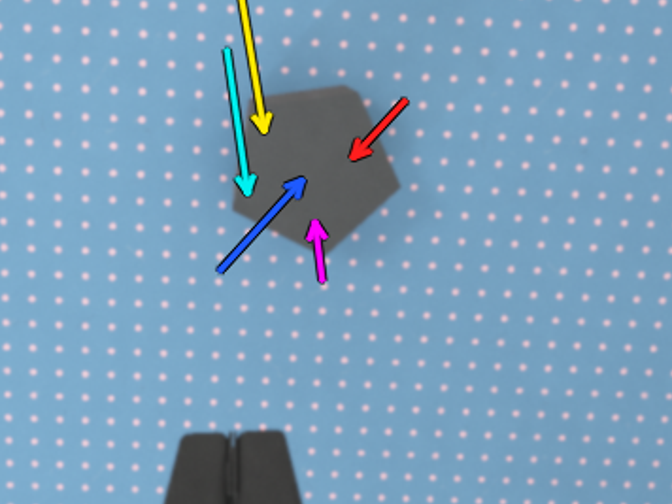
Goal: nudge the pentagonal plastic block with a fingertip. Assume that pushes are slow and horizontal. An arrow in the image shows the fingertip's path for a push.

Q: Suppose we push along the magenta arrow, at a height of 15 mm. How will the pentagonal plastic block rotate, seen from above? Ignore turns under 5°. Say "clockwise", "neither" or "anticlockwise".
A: neither
